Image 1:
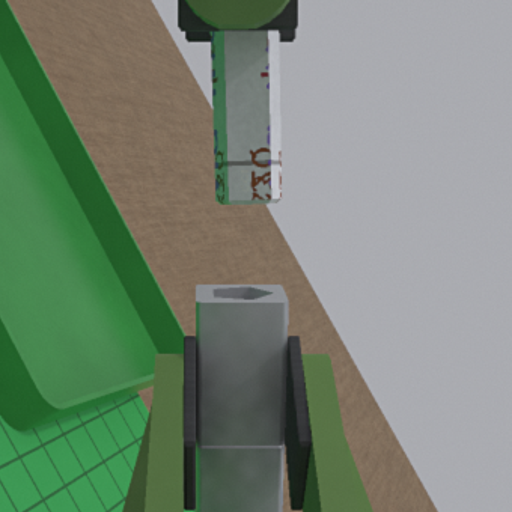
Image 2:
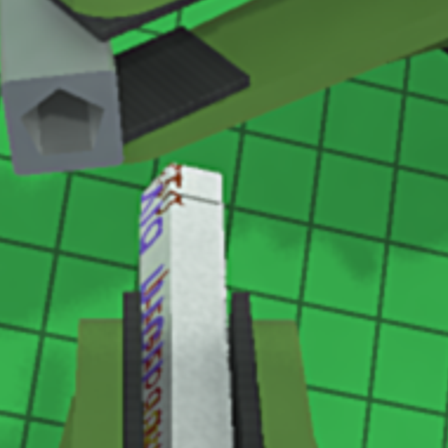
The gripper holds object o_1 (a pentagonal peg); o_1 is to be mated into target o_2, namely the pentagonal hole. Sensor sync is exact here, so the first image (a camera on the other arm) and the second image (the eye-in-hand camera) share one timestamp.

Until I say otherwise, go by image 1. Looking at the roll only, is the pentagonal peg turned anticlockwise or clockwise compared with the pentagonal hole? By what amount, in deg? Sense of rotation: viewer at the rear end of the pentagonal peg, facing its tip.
Anticlockwise, 17°
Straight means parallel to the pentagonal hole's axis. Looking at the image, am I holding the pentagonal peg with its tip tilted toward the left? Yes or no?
No
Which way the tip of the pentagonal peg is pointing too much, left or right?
It points too much to the right.
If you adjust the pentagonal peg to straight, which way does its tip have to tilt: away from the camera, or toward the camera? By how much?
Away from the camera, 6 degrees
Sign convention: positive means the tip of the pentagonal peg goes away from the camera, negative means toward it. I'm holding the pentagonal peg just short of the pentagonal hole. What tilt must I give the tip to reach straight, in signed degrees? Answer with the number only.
6
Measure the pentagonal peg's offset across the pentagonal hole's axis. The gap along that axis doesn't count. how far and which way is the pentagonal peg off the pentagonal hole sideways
1.0 mm right
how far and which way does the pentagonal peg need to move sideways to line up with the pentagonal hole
1.0 mm left
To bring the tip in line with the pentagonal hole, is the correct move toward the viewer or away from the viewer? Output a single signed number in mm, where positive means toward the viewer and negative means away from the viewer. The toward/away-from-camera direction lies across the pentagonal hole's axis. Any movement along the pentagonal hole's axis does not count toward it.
-11.6
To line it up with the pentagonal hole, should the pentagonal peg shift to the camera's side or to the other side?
the other side
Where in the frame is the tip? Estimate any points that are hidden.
(249, 204)
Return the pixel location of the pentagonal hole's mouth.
(240, 293)
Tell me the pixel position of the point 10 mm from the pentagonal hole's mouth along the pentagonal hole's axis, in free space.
(241, 222)
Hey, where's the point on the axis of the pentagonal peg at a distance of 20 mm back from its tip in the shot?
(245, 38)
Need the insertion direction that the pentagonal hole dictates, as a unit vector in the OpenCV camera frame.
[0.00, 0.96, 0.29]
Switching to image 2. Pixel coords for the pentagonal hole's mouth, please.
(63, 124)
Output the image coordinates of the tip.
(185, 191)
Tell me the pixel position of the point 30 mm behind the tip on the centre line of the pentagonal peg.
(189, 419)
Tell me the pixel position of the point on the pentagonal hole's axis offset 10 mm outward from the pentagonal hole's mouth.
(69, 182)
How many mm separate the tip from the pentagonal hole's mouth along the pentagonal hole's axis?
13.9 mm
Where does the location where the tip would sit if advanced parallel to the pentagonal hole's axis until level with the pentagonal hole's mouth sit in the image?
(170, 110)
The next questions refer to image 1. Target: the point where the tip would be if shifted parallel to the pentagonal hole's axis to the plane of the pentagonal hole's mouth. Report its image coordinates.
(247, 311)
